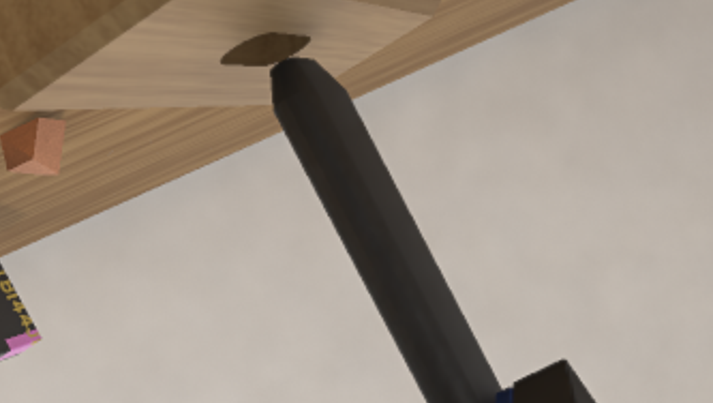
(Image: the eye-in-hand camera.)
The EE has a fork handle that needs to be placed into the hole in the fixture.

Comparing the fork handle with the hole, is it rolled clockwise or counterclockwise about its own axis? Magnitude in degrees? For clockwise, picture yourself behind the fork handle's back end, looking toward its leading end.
2° clockwise
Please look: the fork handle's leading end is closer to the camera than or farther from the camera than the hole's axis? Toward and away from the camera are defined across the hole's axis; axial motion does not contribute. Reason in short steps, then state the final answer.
Leading end at (292, 65), hole at (267, 50)
Gap along the axis ≈ 1.4 mm
Pushed straight in, it lands at (286, 52)
Its miss has a component of 10.8 px farther from the camera
Scale that way ≈ 2.53 px/mm
Offset = 10.8 / 2.53 = 4.3 mm
=> farther
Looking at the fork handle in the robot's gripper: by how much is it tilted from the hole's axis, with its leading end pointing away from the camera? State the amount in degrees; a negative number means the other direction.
0
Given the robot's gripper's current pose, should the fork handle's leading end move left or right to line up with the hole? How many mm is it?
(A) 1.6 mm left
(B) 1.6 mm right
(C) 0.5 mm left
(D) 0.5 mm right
A
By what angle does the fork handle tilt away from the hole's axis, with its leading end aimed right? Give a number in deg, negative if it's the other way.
0
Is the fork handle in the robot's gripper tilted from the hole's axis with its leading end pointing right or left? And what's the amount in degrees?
0°
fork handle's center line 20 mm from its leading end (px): (382, 237)
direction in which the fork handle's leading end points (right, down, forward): [-0.46, -0.89, -0.07]
